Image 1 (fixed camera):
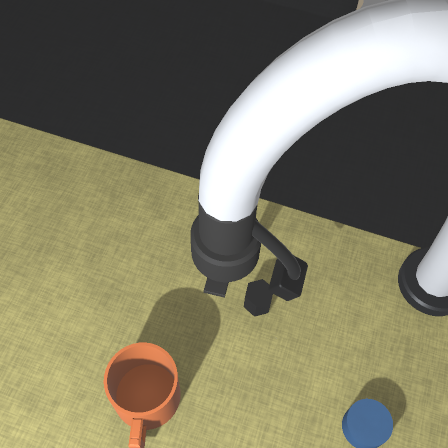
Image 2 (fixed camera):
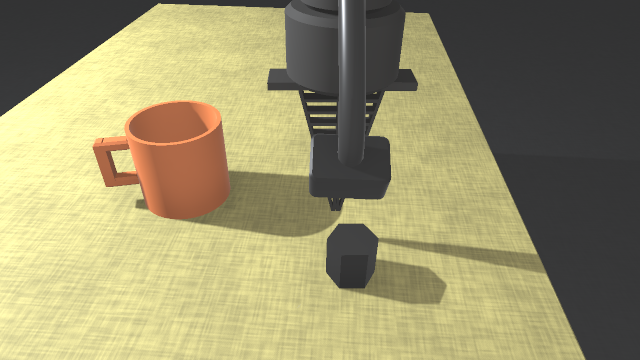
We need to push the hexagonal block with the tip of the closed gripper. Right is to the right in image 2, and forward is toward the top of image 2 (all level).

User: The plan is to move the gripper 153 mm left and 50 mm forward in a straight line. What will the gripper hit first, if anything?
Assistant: The mug
